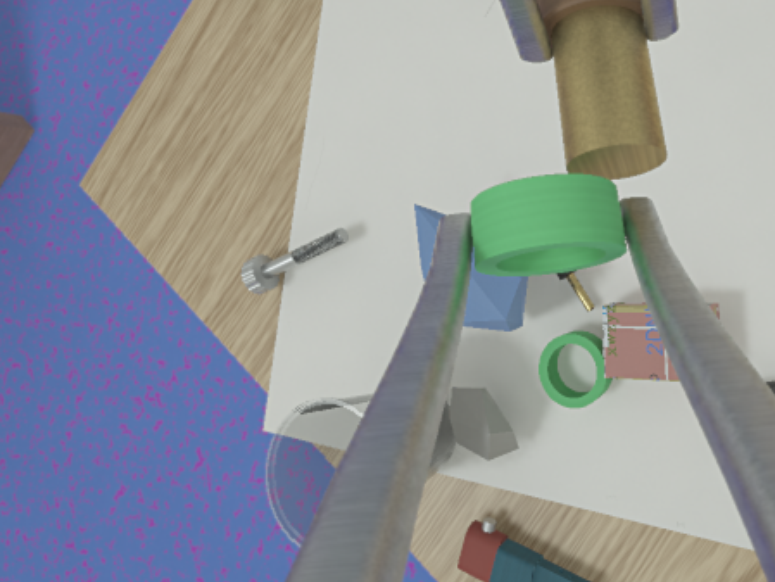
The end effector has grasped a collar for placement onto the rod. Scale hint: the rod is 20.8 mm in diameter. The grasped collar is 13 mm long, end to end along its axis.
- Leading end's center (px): (543, 197)
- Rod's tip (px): (616, 163)
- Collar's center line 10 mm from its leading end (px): (549, 246)
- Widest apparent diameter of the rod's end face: 102 px
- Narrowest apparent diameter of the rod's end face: 34 px
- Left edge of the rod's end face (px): (566, 169)
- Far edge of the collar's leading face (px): (549, 215)
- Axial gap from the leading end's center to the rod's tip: 5.6 mm
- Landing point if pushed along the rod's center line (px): (541, 171)
